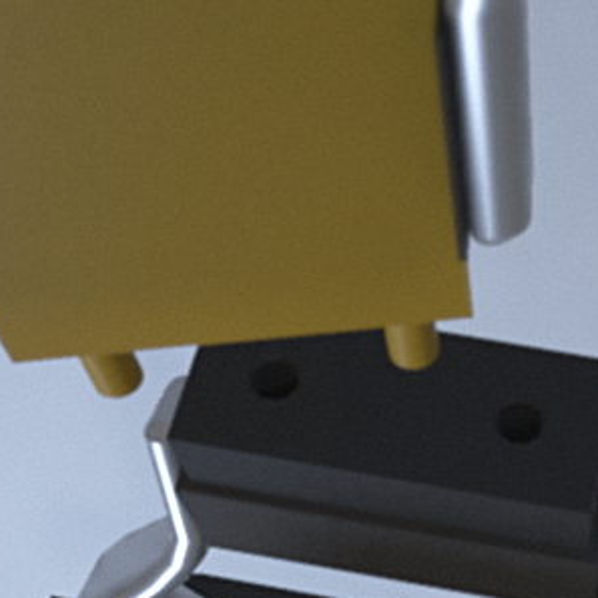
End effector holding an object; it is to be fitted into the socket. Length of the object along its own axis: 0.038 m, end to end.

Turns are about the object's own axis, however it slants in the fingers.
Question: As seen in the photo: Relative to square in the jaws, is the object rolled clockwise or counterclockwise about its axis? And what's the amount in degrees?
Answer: 7 deg counterclockwise
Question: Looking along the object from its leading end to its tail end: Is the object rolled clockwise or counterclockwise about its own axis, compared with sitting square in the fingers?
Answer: Clockwise
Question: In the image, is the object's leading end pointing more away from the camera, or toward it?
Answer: Away
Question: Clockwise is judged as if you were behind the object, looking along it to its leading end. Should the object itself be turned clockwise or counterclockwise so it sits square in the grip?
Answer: Clockwise
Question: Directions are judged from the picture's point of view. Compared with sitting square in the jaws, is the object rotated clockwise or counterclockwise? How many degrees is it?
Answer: 7 deg counterclockwise
